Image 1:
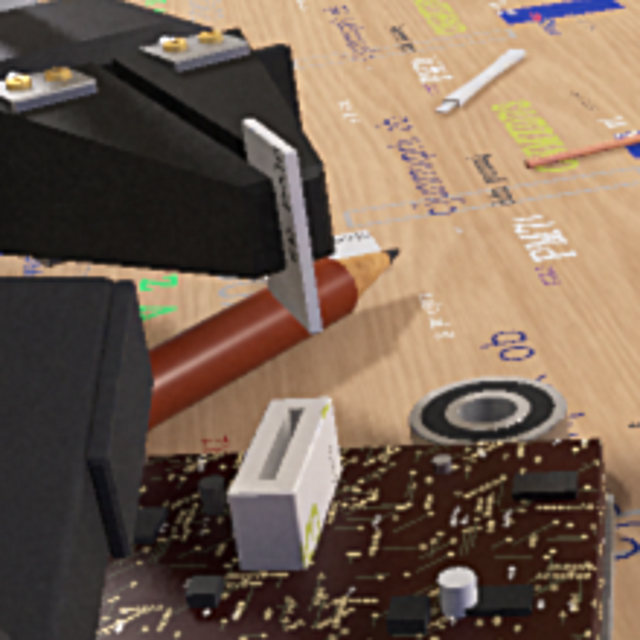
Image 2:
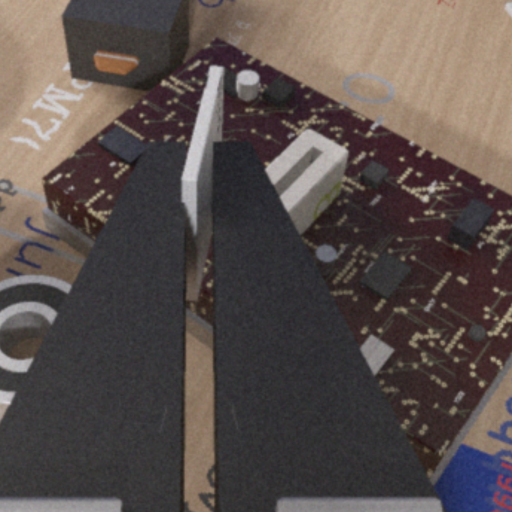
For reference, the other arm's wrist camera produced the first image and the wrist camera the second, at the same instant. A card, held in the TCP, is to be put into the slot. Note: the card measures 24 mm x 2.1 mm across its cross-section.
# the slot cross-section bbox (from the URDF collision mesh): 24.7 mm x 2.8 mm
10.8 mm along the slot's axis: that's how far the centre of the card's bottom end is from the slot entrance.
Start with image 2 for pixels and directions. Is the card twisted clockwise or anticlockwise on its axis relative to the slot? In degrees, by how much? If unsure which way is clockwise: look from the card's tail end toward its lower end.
Anticlockwise, 29°

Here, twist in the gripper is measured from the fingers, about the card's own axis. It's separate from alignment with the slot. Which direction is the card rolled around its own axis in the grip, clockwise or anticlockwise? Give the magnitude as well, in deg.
Clockwise, 10°

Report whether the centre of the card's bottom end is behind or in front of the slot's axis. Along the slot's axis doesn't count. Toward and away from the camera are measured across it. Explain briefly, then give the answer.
Image 2: lower end at [203, 244], slot at [284, 183]
Image 1: lower end at [294, 310], slot at [281, 442]
Let g be the gap along the axis, d the offset away from image 2's camera, and s the offset to the right in image 2
s ≈ -14.7 mm
In image 2 it looks -12.7 mm out along the axis: 0.65 g + 0.76 d + 0.05 s = -12.7
In image 1 it looks 22.3 mm out along the axis: 0.9 g - 0.42 d - 0.14 s = 22.3
Solving: g = 10.8 mm, d = -25.0 mm
Final answer: In front

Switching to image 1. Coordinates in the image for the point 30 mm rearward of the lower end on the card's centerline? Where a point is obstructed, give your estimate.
[269, 146]

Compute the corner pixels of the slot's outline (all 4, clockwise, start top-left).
[288, 408], [304, 407], [274, 479], [257, 480]

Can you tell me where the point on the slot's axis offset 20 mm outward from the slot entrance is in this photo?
[263, 329]

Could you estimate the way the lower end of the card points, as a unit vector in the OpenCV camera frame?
[0.11, 0.91, 0.40]

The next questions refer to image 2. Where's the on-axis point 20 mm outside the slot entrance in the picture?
[292, 114]

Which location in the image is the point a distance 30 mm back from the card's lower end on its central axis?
[204, 128]

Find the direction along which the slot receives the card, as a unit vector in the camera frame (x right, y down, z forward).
[0.00, 0.63, 0.78]

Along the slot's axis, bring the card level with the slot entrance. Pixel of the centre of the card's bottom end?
[203, 278]

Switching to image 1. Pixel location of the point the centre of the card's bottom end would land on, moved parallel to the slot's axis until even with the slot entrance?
[303, 366]

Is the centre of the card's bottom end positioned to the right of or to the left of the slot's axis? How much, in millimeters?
Right, 5.5 mm
